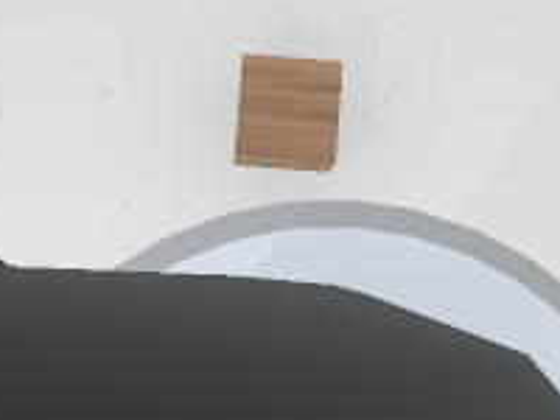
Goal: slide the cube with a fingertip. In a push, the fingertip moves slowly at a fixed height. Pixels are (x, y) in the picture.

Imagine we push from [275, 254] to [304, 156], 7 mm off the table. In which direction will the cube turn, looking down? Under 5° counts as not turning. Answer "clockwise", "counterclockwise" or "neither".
counterclockwise
